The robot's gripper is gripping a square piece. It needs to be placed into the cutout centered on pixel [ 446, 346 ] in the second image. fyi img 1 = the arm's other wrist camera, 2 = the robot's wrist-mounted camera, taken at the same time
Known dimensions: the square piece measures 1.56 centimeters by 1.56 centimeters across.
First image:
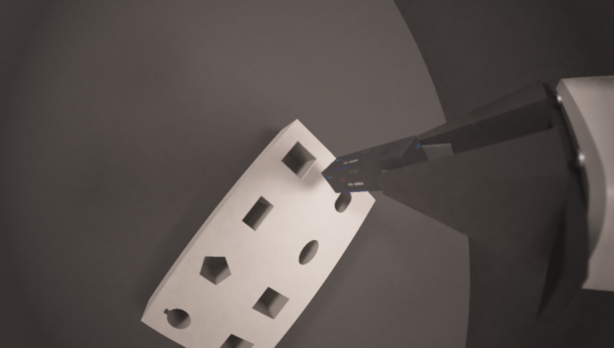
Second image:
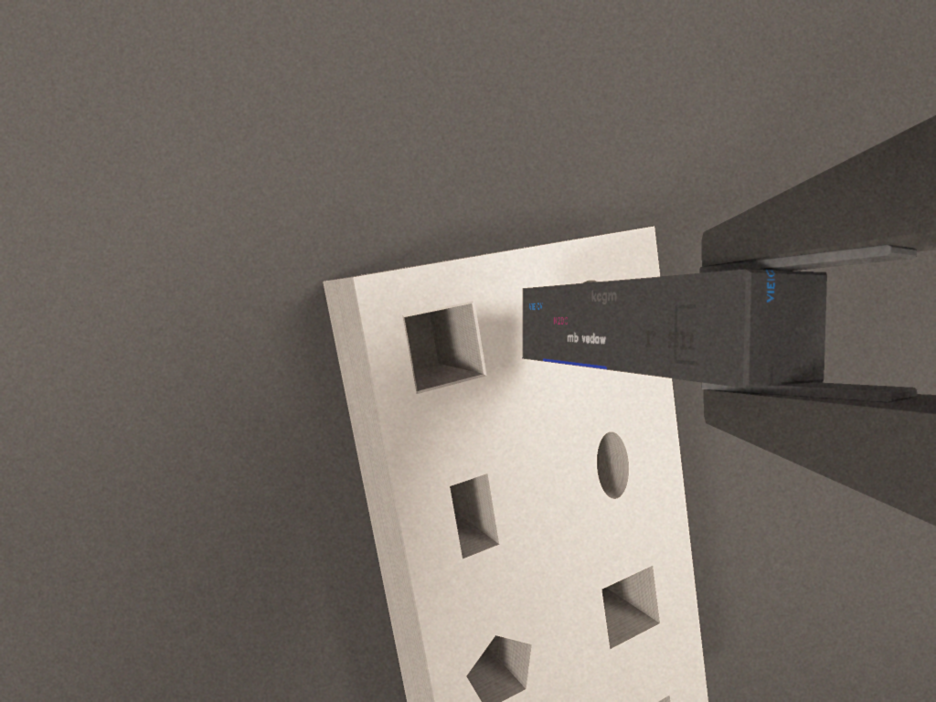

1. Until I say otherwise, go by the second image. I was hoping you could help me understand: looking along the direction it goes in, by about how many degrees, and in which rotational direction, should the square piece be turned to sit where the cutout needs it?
11° counterclockwise
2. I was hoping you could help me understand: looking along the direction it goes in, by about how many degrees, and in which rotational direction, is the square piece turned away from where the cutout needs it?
11° clockwise
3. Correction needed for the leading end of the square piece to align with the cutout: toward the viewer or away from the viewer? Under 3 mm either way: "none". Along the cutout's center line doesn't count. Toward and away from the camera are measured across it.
Toward
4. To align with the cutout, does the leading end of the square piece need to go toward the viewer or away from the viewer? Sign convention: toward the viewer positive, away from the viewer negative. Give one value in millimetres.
18.0
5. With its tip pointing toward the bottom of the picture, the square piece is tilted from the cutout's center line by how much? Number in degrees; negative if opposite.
1
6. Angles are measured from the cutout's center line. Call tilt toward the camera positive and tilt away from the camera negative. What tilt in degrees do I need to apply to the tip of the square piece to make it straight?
+2°
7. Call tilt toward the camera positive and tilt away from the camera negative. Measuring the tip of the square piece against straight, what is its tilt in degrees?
-2°
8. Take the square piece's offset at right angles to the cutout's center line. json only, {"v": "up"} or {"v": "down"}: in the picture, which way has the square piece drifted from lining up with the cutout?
{"v": "up"}
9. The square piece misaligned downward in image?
No
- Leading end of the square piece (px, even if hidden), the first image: [335, 175]
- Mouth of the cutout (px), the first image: [300, 159]
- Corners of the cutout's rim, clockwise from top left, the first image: [298, 140], [316, 159], [301, 179], [281, 160]
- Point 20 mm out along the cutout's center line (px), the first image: [314, 155]
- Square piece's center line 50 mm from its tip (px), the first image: [397, 164]
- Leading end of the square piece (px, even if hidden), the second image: [551, 323]
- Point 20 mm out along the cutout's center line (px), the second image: [484, 353]
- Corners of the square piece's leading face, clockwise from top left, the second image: [523, 290], [578, 291], [578, 354], [523, 356]
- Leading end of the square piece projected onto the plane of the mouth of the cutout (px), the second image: [514, 321]
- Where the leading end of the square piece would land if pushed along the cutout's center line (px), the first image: [322, 176]
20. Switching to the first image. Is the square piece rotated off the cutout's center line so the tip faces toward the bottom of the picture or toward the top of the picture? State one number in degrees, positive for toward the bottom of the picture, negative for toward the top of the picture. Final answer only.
2
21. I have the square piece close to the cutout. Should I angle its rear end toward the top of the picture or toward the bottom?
Bottom
